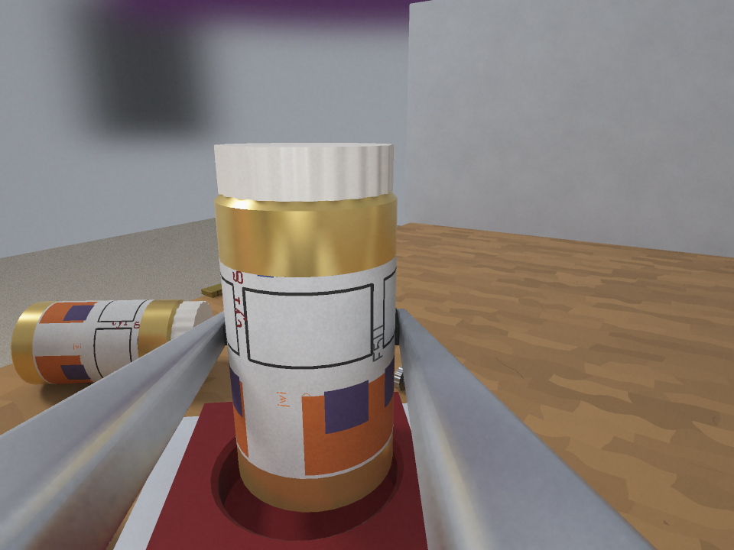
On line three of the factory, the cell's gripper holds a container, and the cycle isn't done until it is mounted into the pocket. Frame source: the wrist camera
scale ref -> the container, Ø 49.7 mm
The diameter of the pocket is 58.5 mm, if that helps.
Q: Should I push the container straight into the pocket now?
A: Yes. It's lined up and straight, so push it straight in.
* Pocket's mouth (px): [309, 461]
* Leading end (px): [317, 457]
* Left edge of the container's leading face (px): [246, 464]
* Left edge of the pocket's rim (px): [218, 469]
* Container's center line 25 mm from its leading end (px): [314, 391]
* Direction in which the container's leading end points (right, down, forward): [0.00, 0.96, 0.29]
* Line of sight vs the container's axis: 51 deg
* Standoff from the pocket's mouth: 1.3 mm
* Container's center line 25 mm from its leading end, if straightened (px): [314, 391]
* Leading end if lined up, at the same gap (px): [309, 458]
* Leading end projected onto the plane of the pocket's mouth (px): [317, 461]
